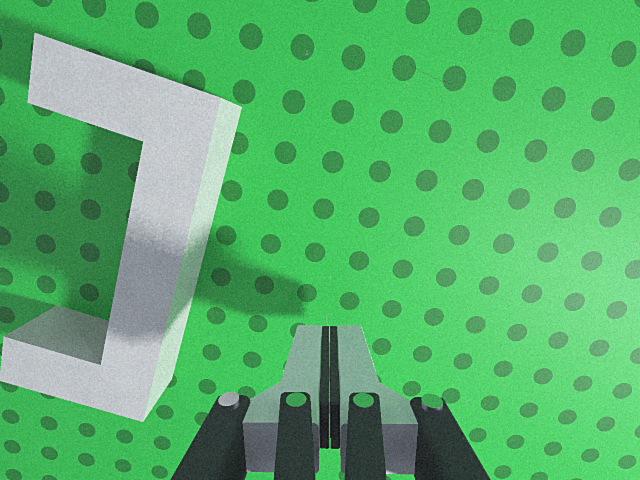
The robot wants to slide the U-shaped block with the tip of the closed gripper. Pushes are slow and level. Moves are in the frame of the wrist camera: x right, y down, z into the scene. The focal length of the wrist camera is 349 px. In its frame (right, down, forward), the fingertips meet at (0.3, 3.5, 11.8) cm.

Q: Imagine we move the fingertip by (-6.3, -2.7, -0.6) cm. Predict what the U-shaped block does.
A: It slides along with almost no turn.
